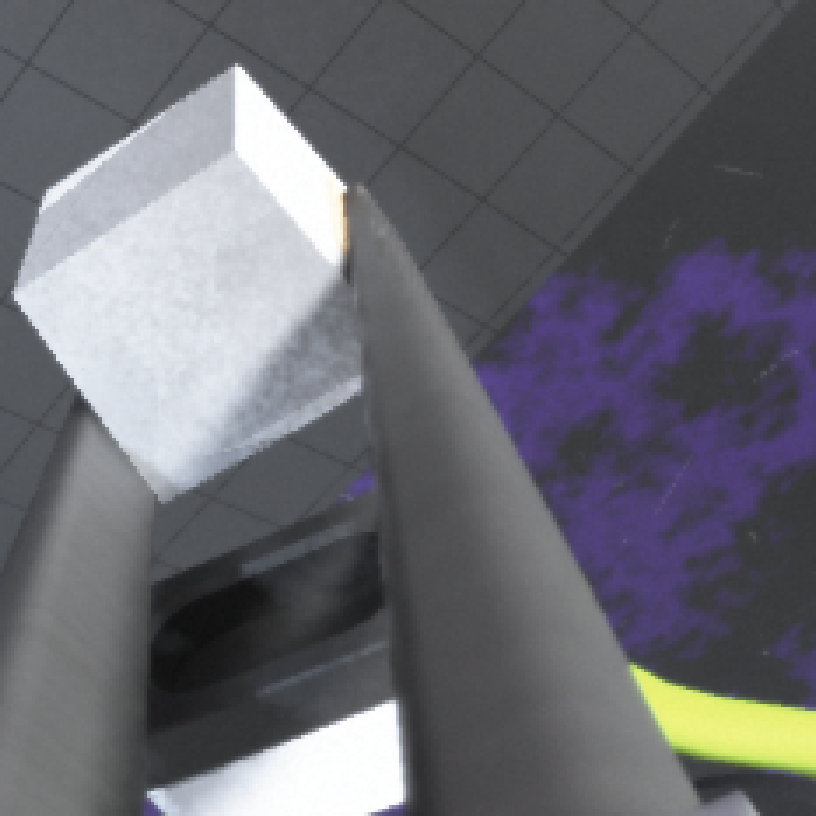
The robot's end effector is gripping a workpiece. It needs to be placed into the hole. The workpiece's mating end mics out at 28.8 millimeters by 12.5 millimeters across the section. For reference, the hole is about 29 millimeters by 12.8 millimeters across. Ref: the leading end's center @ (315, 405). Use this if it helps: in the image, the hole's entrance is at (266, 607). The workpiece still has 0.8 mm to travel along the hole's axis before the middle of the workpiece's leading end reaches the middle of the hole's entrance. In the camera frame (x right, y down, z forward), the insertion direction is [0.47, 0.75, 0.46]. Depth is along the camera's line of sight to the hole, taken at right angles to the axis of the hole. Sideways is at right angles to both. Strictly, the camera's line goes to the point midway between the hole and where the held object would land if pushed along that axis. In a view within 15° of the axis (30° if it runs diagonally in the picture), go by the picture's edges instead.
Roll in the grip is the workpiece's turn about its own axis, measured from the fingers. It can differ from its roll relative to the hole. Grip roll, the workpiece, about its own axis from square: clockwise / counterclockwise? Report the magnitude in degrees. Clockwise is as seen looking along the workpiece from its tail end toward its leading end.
0 deg

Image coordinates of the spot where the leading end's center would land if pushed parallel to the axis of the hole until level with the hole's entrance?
(318, 410)

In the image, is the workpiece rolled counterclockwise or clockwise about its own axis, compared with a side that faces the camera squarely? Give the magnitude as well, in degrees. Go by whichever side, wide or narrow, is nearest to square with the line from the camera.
clockwise, 18 deg

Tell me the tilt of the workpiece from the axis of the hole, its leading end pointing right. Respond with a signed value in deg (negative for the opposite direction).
5

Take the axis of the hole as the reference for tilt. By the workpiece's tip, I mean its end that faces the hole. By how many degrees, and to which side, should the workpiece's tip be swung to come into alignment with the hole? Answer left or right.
5 degrees, left

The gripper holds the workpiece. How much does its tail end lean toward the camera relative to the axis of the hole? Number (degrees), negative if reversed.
-6

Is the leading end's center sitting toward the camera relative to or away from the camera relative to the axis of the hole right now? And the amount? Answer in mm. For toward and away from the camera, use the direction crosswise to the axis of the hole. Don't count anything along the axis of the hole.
away, 23.3 mm

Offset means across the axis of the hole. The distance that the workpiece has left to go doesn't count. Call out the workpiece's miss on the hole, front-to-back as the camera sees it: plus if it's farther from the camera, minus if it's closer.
+23.3 mm

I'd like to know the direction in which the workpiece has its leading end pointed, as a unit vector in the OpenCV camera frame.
[0.57, 0.73, 0.38]

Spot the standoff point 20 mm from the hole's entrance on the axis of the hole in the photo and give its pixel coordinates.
(162, 472)
